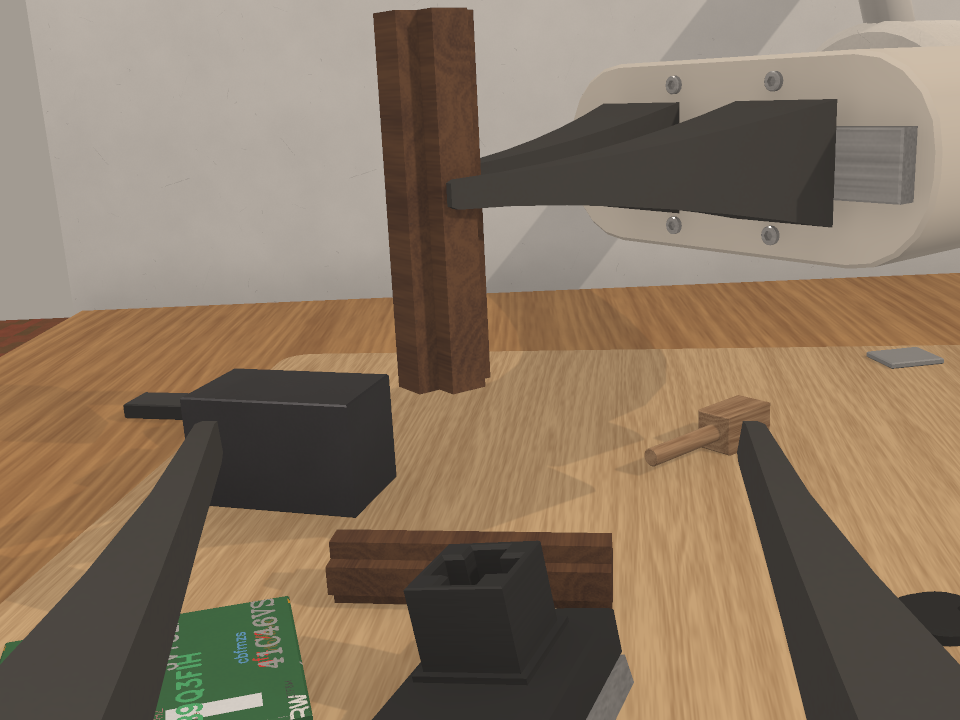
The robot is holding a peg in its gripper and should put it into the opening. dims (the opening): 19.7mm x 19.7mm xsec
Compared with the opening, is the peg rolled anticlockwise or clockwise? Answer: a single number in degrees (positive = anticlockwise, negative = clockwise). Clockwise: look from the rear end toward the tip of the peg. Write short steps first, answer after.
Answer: Across its tip, its midline runs from (409, 390) to (479, 373)
Matched to the opening, that would run from (426, 393) to (462, 371)
So it's rolled about 31° clockwise
=> -31
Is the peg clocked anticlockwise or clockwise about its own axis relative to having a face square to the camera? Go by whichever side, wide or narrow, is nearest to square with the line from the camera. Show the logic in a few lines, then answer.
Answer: Across its tip, its midline runs from (409, 390) to (479, 373)
Square to the camera, that would run from (402, 384) to (487, 379)
So it's rolled about 33° anticlockwise
=> Anticlockwise
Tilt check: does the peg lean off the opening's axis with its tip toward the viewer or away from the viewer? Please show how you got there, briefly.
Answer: If it were straight, the peg would be seen about 78° from end-on
It's seen about 74° from end-on
Its rear end leans 78 - 74 = 4° toward the viewer, so its tip points away from the viewer
=> Away
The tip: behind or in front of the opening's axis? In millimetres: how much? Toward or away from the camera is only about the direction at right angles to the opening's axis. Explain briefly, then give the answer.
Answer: Tip at (445, 382), opening at (473, 563)
Gap along the axis ≈ 42.0 mm
Pushed straight in, it lands at (483, 552)
Its miss has a component of 9.1 px away from the viewer
Scale that way ≈ 1.6 px/mm
Offset = 9.1 / 1.6 = 5.7 mm
=> Behind, 5.7 mm
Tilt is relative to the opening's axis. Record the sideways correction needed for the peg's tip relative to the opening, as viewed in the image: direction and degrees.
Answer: Right, 9°
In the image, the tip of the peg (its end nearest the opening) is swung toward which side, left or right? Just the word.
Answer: left
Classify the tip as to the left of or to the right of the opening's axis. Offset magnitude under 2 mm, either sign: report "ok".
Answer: Right
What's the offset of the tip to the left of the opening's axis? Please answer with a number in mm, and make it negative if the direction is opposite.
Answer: -3.0
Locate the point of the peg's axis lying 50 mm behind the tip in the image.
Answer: (432, 159)
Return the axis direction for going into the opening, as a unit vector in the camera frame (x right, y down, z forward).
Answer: [0.21, 0.96, 0.19]
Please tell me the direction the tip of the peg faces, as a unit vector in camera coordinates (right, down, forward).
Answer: [0.05, 0.97, 0.25]
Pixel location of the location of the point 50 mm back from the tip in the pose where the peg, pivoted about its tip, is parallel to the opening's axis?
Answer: (395, 163)
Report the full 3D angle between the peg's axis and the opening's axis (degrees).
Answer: 10 deg
